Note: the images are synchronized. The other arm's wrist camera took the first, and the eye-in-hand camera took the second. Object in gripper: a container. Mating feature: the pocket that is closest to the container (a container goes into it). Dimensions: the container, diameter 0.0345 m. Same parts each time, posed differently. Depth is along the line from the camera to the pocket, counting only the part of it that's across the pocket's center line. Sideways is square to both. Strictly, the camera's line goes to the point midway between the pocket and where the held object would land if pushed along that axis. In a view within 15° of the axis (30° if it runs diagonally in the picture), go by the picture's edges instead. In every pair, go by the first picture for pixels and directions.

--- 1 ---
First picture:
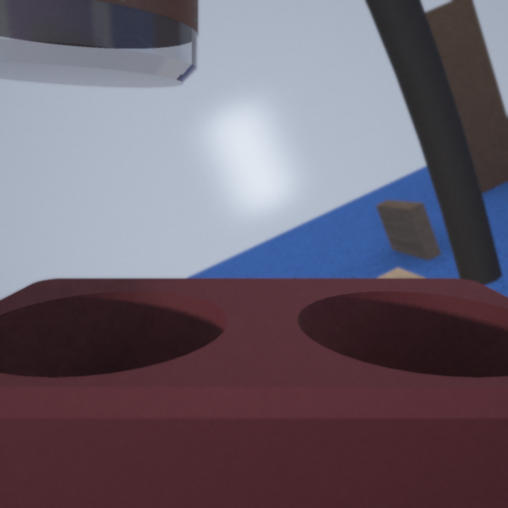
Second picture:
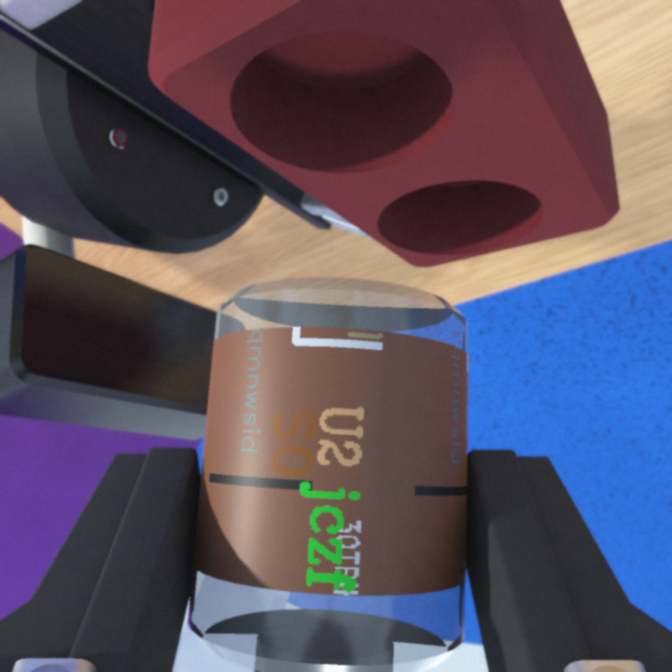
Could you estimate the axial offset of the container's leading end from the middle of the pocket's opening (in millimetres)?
34.8

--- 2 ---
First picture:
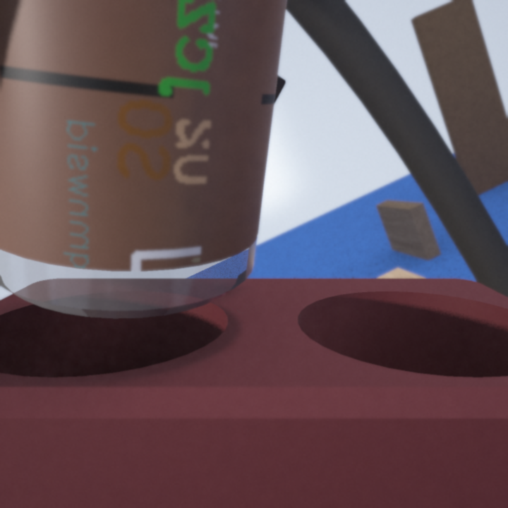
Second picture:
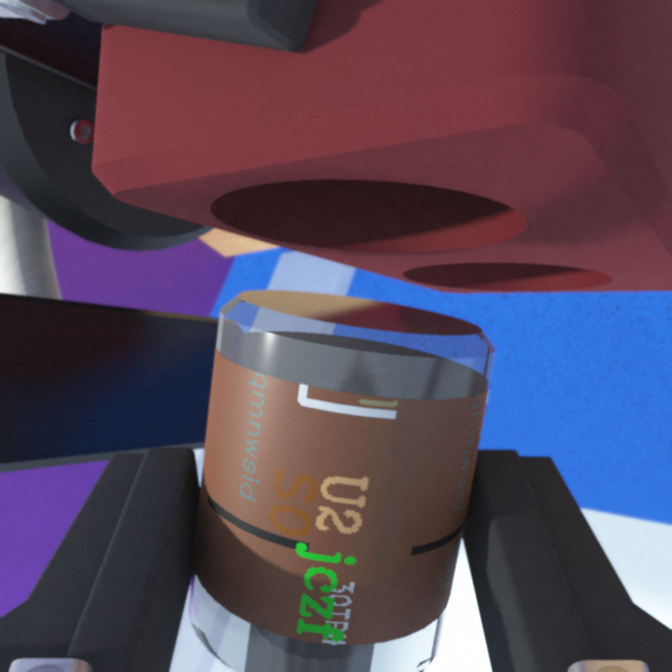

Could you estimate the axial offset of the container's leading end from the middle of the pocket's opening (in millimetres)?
9.6

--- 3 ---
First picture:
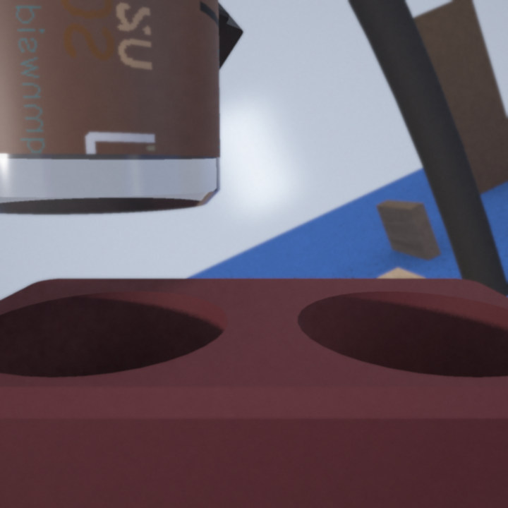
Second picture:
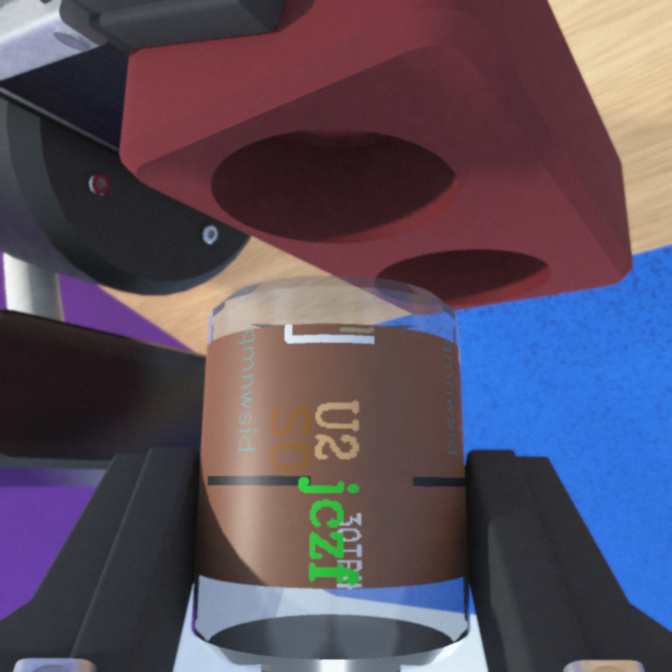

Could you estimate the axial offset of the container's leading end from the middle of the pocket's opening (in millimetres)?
17.5

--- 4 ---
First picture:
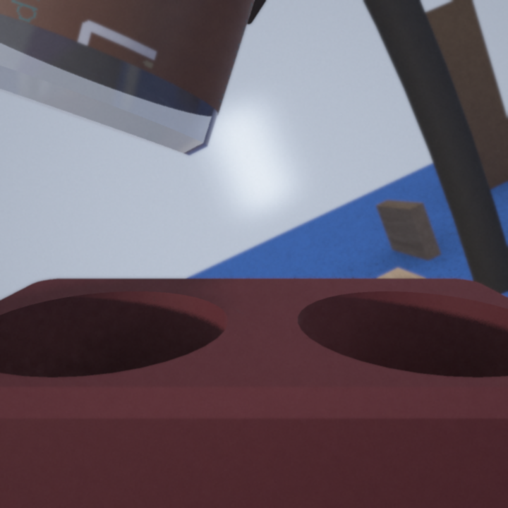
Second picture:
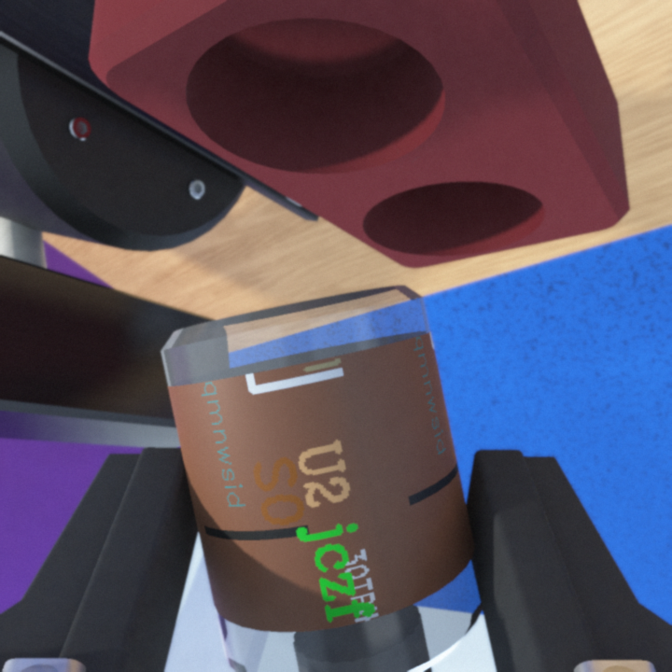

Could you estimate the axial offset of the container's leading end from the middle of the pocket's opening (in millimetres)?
29.0

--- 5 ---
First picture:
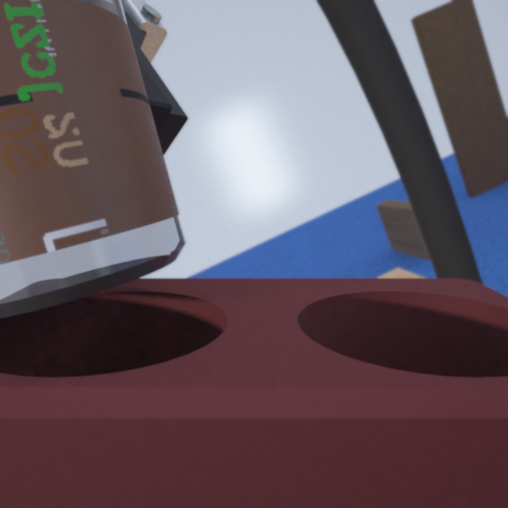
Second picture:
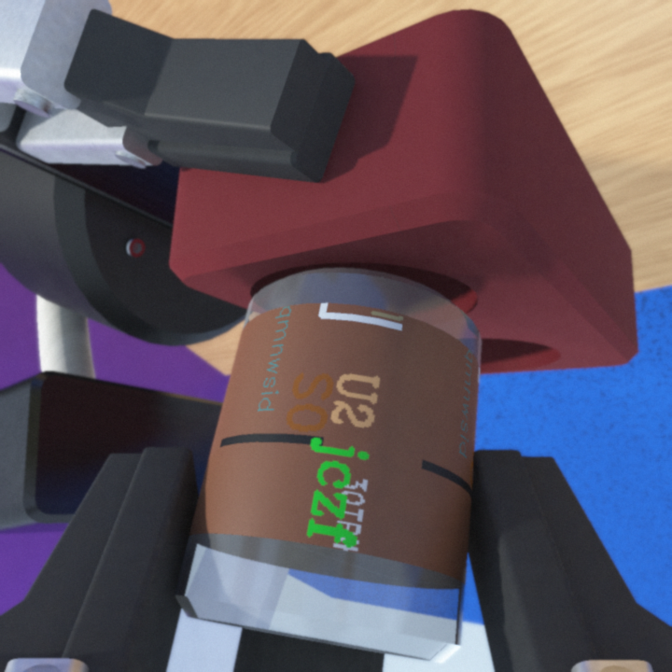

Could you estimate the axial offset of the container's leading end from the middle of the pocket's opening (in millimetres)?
5.2

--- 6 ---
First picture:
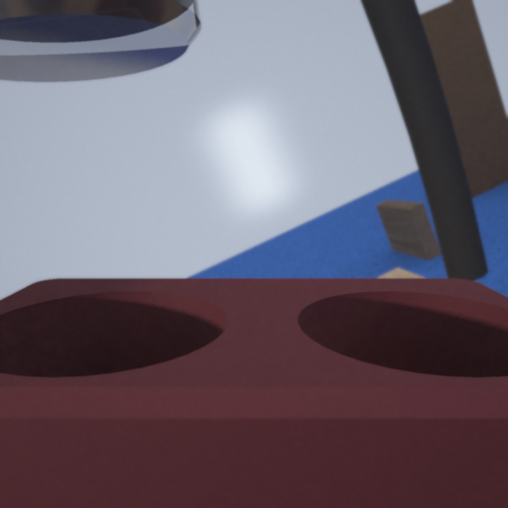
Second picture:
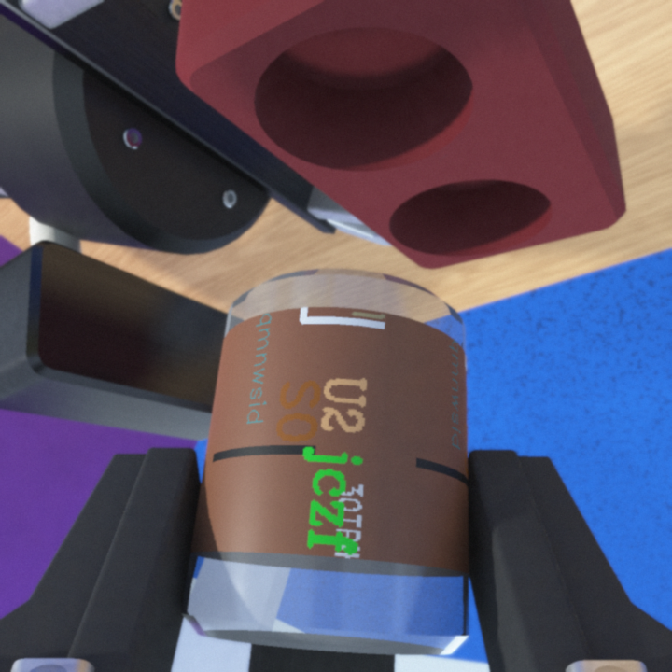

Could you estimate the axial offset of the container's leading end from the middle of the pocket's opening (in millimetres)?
36.6
